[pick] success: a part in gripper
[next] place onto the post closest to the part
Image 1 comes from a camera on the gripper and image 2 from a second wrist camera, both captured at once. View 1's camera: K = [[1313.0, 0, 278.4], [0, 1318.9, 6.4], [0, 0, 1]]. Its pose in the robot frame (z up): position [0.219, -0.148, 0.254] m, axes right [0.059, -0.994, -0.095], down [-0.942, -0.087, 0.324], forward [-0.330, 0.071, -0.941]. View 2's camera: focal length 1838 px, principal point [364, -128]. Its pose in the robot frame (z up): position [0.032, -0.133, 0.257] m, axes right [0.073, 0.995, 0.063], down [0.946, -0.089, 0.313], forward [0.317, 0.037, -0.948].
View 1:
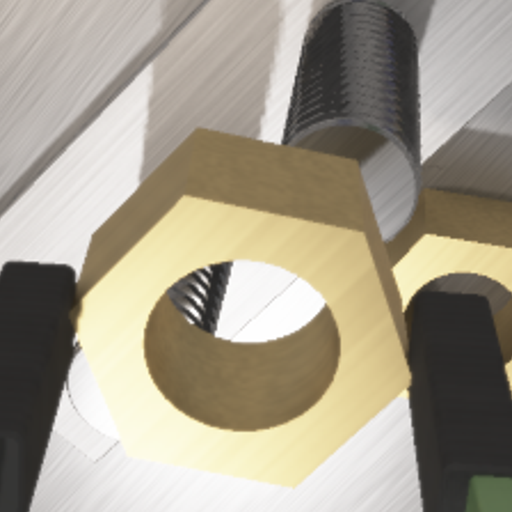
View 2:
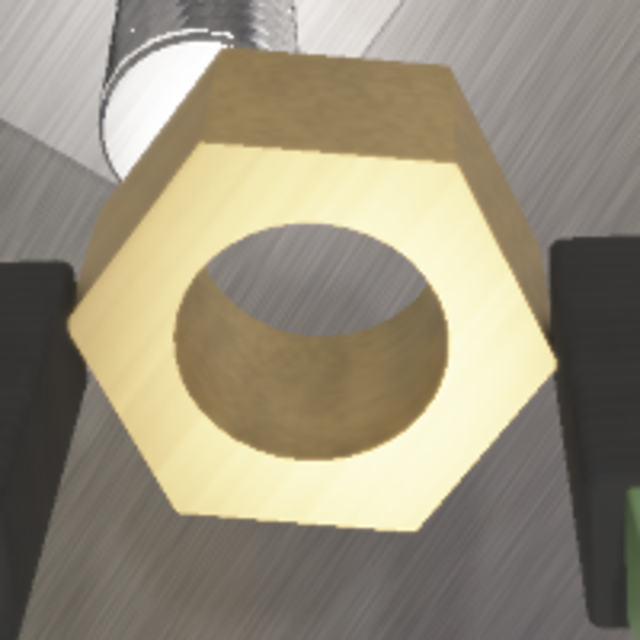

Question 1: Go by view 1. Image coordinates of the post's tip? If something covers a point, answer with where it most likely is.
[346, 188]
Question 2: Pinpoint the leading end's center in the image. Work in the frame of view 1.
[247, 265]
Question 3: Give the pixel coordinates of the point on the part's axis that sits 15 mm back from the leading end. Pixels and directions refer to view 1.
[243, 324]
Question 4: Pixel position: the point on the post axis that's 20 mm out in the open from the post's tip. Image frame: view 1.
[339, 251]
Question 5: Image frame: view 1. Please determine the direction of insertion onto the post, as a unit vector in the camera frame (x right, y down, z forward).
[0.10, -0.32, 0.94]
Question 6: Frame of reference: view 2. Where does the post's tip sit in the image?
[200, 130]
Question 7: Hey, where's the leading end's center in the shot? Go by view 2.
[320, 229]
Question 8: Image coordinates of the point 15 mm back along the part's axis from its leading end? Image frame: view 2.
[314, 311]
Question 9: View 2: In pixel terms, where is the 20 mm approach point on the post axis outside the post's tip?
[196, 217]
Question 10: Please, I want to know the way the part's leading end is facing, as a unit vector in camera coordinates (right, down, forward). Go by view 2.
[0.02, -0.32, 0.95]
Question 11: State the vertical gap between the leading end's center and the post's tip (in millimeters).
26
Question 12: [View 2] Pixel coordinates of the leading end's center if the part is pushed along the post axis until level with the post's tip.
[311, 117]
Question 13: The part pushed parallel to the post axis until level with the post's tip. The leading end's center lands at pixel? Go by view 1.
[266, 182]
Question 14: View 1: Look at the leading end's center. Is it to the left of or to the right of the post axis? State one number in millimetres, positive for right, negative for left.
-13
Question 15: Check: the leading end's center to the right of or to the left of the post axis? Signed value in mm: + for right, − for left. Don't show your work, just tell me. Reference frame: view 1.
-13
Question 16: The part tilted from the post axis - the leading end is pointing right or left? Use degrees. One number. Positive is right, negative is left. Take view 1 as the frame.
-5
